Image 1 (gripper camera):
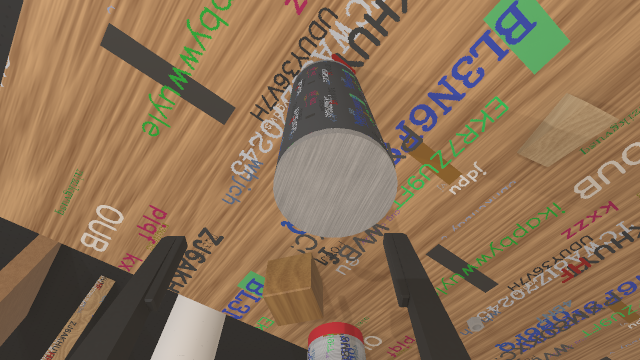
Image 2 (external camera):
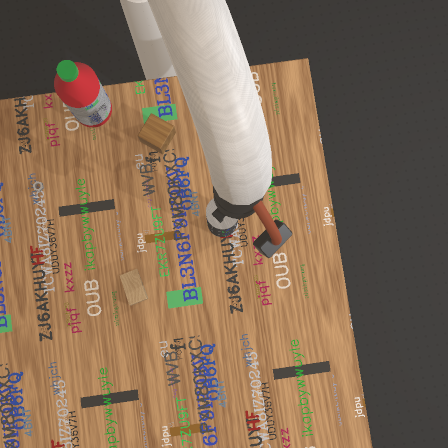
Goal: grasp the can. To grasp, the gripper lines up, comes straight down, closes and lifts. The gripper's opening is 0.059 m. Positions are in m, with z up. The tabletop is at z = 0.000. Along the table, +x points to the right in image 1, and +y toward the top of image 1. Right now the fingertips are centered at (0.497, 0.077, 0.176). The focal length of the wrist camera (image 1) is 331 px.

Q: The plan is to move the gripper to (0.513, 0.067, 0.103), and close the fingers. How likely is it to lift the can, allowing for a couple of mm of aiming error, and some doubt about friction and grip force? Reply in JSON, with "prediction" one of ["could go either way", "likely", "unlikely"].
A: {"prediction": "could go either way"}

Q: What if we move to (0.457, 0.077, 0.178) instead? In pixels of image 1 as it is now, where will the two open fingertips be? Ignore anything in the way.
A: (47, 246) and (248, 243)

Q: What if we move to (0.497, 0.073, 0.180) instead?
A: (186, 259) and (383, 256)

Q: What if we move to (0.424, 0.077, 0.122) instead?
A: (60, 157) and (195, 156)

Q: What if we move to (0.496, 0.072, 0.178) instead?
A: (186, 255) and (379, 252)

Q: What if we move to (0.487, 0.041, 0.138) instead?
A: (208, 243) and (337, 241)

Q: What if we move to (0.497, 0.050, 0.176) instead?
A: (203, 300) and (375, 297)

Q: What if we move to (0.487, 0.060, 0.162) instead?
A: (181, 248) and (343, 246)
